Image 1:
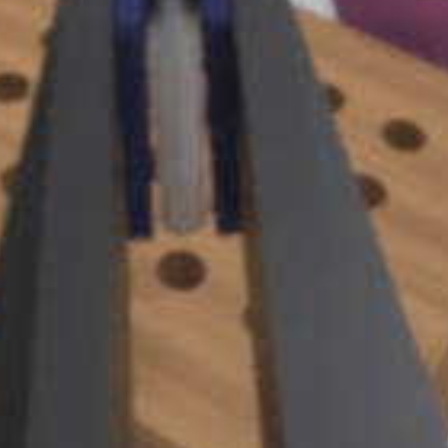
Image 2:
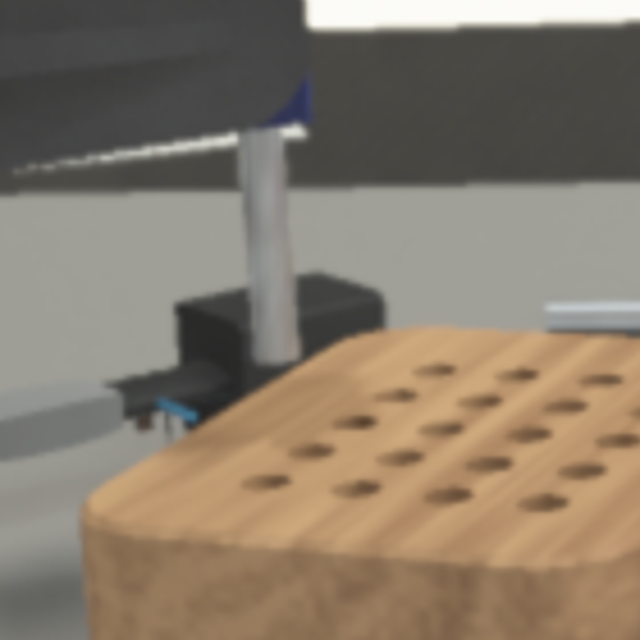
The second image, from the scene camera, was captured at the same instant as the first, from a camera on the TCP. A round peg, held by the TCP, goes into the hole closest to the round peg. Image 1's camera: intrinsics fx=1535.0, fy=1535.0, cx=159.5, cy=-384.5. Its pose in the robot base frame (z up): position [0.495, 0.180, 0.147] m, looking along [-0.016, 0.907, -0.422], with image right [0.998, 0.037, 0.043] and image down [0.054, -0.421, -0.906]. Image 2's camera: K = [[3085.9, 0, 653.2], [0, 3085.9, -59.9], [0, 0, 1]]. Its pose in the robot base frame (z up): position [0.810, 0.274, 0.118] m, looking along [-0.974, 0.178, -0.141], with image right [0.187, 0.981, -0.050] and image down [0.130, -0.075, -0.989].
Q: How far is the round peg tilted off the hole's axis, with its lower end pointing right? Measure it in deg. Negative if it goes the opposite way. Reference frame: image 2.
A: 1

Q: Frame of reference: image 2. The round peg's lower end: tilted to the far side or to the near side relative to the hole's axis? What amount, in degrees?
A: 5 degrees to the near side

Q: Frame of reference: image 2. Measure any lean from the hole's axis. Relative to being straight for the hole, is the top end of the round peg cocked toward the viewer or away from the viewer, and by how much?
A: Away from the viewer, 5°
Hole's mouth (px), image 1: [181, 270]
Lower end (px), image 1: [184, 217]
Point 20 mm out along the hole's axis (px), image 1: [191, 117]
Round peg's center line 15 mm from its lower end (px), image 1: [177, 96]
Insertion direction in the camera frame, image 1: [-0.04, 0.91, 0.42]
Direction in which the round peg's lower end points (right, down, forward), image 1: [0.05, 0.90, 0.42]
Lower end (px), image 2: [277, 359]
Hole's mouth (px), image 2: [311, 452]
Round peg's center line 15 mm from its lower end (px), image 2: [266, 215]
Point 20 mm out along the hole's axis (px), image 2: [298, 264]
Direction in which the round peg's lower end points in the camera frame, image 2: [0.07, 1.00, 0.05]
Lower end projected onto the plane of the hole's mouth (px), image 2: [284, 454]
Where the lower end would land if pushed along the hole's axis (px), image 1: [179, 293]

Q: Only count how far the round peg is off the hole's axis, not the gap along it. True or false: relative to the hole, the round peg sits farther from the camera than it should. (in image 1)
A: False
